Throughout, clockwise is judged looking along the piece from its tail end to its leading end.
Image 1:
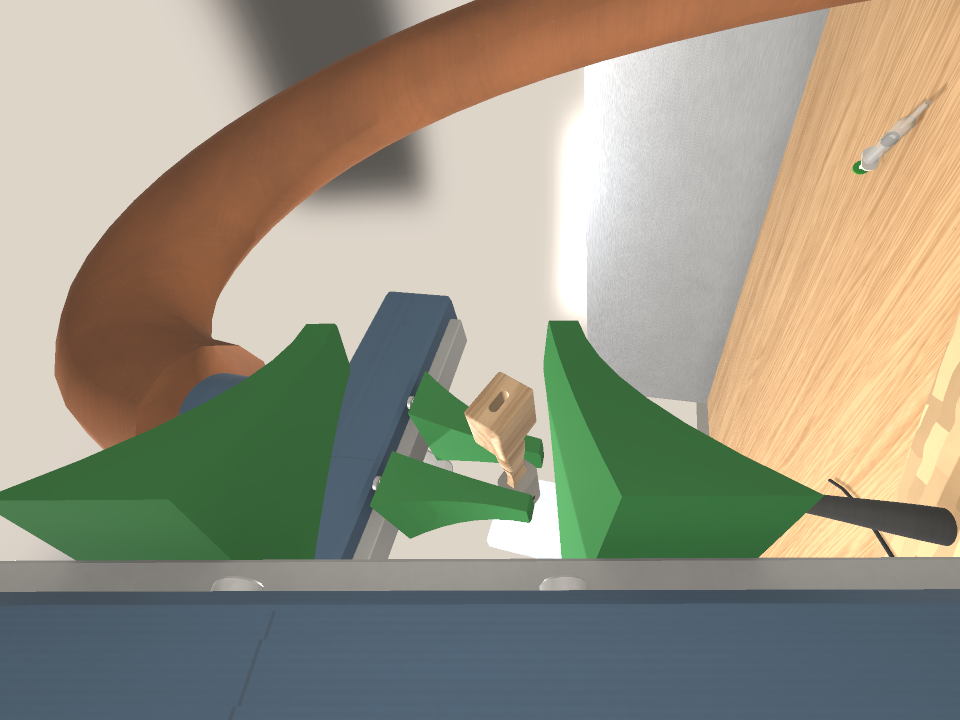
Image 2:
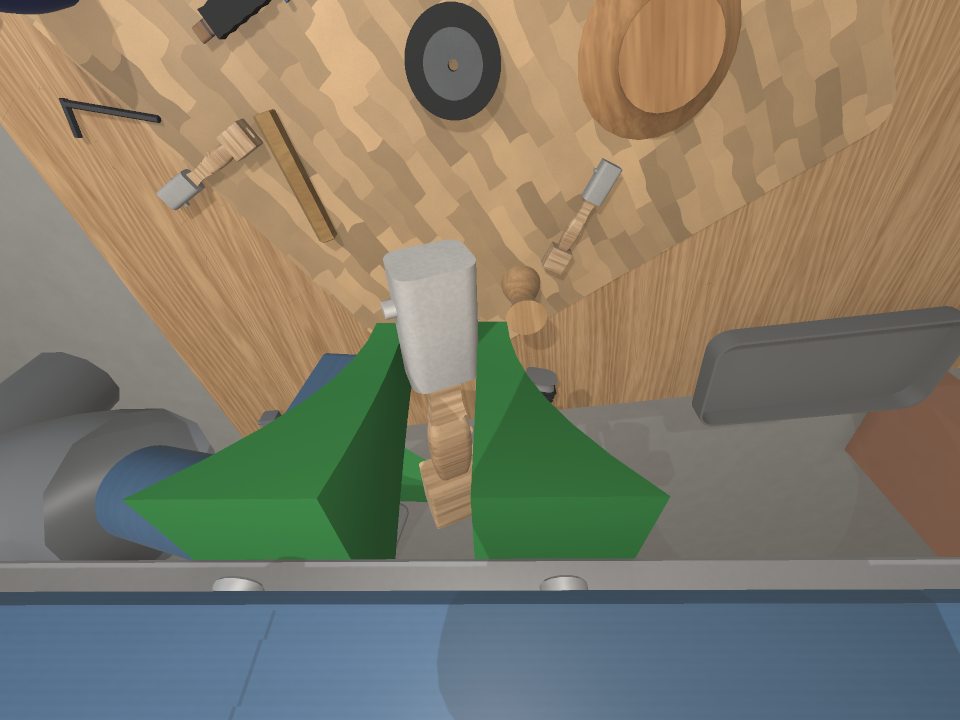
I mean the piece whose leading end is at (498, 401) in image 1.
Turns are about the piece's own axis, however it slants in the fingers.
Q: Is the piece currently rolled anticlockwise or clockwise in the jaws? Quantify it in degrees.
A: anticlockwise, 23°

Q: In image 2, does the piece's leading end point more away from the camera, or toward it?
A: away

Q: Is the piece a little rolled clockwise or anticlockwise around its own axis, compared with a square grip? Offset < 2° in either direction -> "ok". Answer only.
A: anticlockwise
